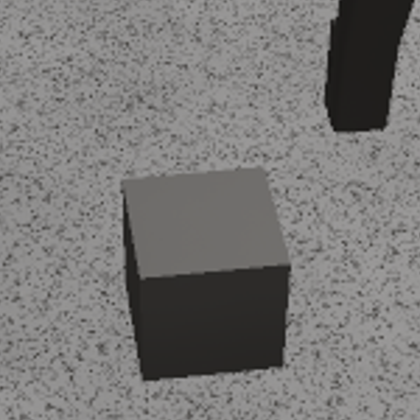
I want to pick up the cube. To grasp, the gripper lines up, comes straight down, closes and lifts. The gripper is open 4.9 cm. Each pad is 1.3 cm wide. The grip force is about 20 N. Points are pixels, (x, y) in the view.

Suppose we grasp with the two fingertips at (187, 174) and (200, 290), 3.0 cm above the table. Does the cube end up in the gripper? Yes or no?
No
